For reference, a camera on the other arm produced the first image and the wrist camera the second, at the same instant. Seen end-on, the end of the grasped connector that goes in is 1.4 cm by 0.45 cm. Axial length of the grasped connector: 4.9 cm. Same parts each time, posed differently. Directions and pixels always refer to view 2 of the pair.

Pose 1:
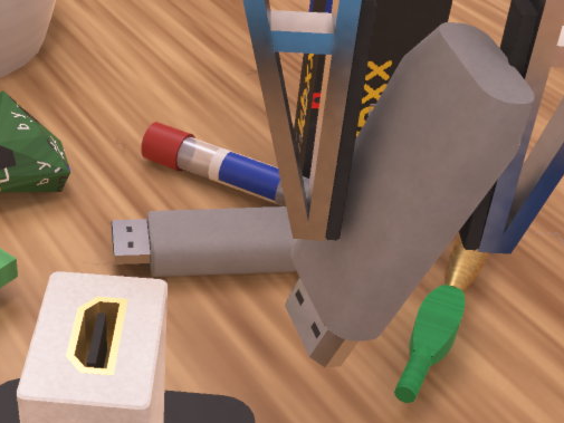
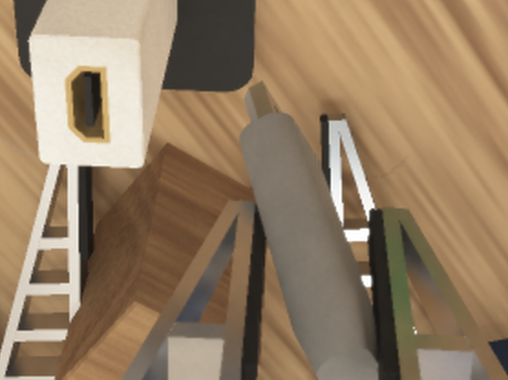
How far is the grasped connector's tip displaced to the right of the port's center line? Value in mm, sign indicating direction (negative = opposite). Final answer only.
30.9

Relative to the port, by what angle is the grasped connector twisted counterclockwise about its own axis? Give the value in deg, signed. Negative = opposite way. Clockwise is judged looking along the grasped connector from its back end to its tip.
24.9
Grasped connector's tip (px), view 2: (266, 110)

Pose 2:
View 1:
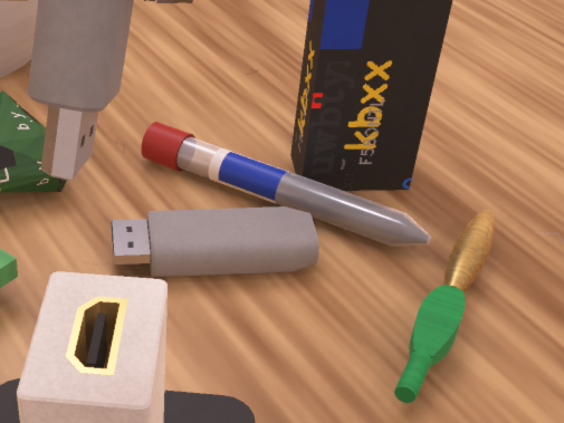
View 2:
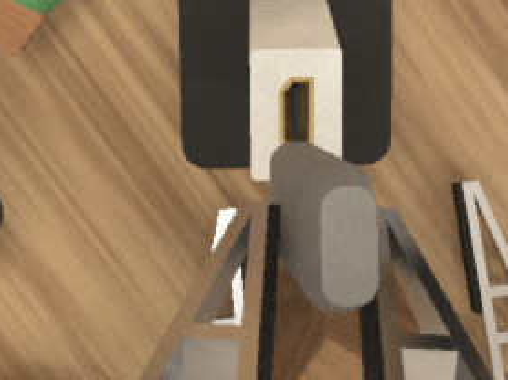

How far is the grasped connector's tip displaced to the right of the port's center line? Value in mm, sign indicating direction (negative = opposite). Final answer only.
-3.1

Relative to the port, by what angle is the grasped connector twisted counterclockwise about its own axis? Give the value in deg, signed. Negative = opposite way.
-2.5
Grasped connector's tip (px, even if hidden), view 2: (288, 191)

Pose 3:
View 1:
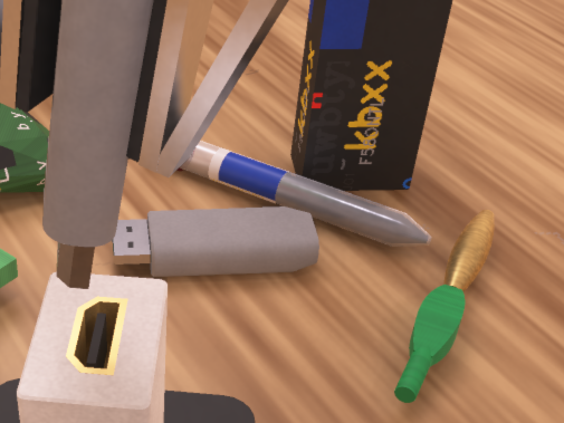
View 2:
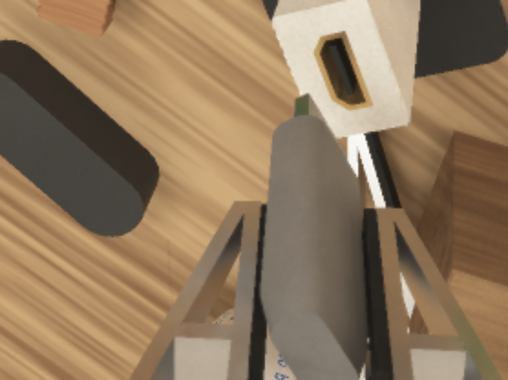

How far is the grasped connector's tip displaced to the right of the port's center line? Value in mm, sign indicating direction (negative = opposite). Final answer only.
-2.3

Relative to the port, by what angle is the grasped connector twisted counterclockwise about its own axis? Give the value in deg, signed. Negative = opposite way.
8.7
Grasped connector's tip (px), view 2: (316, 127)

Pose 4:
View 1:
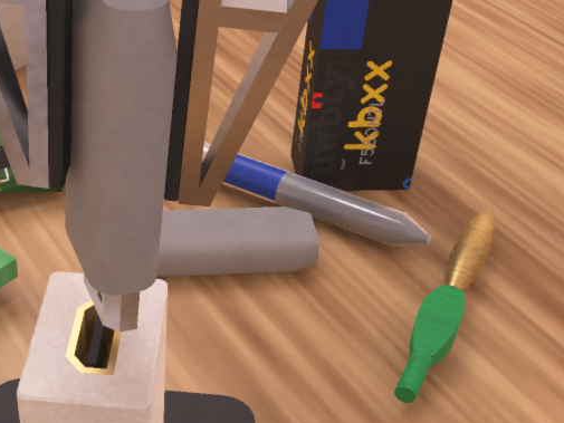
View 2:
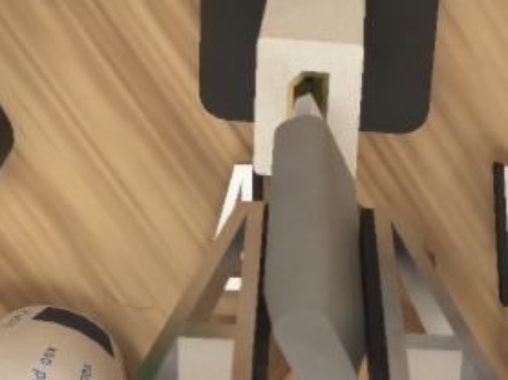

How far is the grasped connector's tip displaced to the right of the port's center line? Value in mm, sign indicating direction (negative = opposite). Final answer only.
1.7

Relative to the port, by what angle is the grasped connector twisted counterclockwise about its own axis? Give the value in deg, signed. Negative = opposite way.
25.4
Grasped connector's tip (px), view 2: (314, 128)

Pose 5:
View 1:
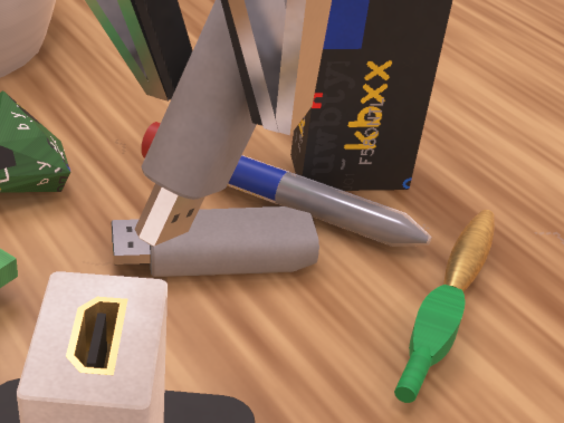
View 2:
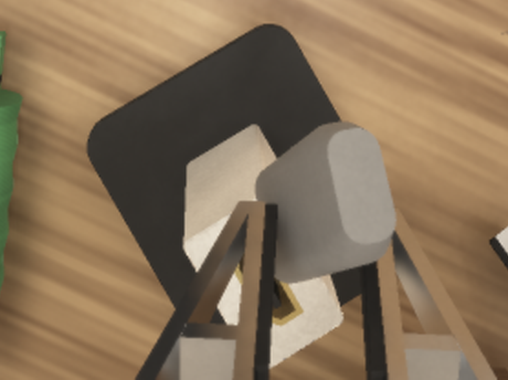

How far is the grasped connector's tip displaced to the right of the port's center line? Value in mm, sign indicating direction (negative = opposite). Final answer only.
3.8

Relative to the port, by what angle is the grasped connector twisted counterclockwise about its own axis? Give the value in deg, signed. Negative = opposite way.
-22.6
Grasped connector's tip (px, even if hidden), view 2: (275, 228)

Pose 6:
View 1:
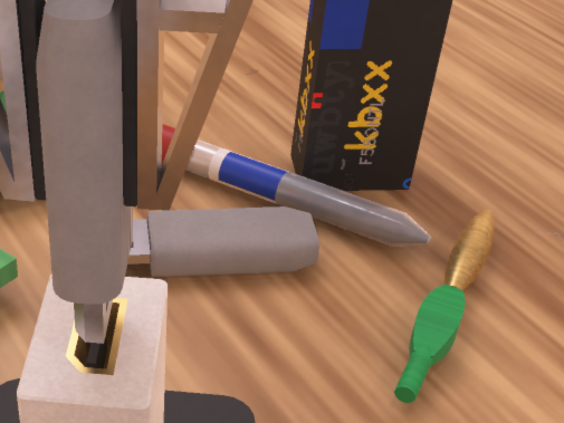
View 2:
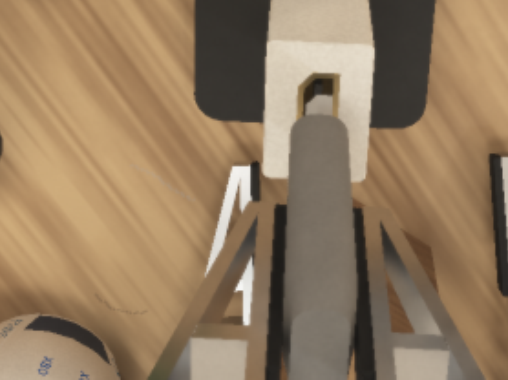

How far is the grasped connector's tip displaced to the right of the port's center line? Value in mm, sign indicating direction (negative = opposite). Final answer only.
0.0

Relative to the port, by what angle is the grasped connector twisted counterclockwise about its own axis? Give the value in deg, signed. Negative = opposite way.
0.0
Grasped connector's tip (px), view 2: (317, 128)
